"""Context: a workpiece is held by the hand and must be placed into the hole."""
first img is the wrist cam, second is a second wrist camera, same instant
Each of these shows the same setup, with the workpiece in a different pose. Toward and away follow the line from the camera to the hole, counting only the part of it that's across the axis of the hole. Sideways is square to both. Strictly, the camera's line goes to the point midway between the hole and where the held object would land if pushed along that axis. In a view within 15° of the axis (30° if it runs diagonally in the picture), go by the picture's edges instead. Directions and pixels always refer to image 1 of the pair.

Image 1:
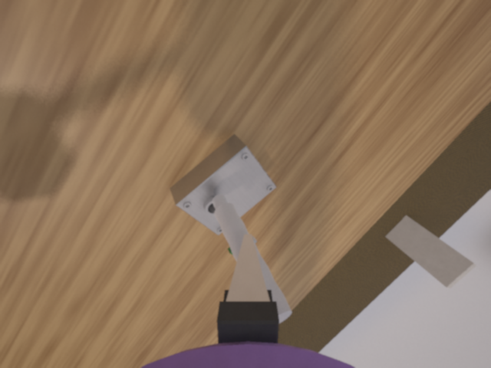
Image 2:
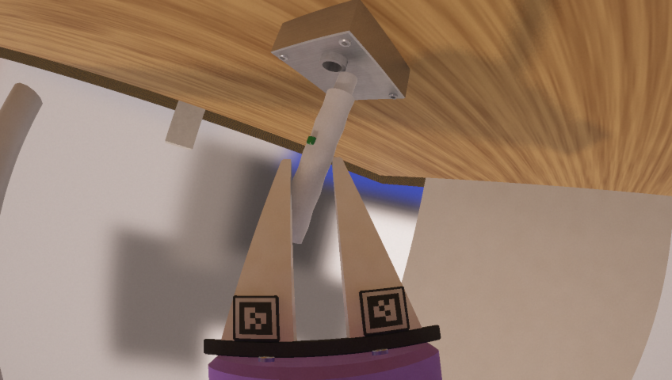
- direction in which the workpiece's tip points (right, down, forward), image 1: [-0.42, -0.62, 0.66]

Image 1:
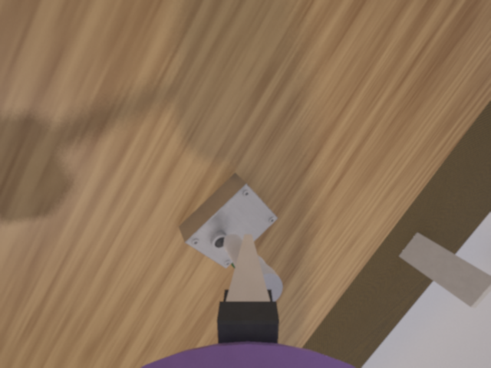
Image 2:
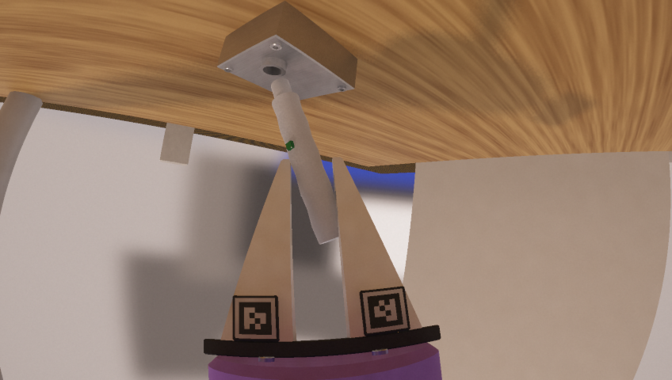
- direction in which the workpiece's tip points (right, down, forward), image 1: [-0.26, -0.02, 0.96]

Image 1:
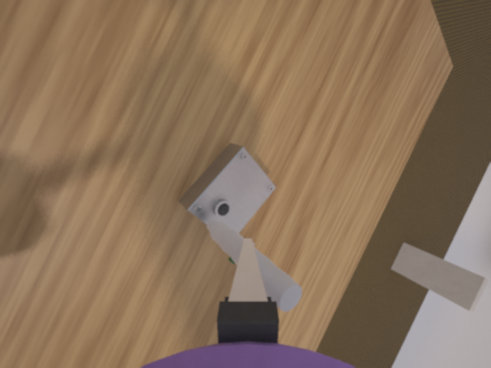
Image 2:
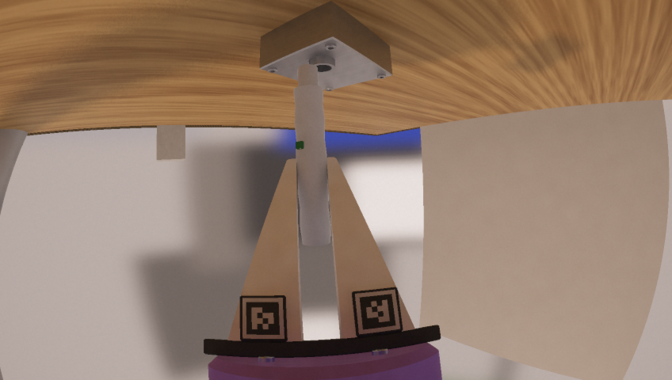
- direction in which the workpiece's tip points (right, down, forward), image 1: [-0.53, -0.25, 0.81]

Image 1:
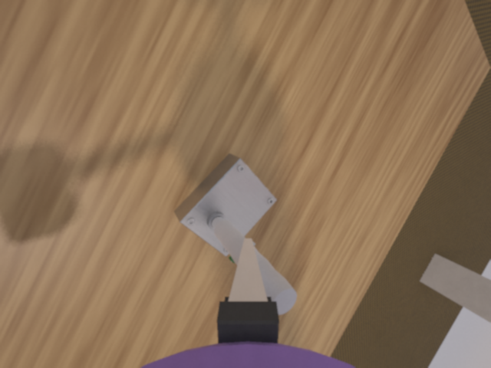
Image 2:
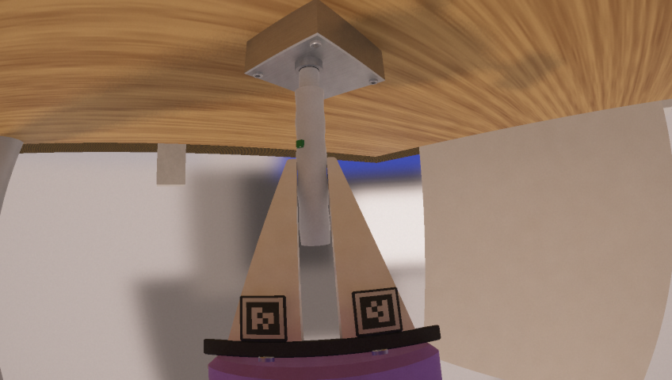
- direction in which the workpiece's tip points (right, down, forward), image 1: [-0.45, -0.28, 0.85]
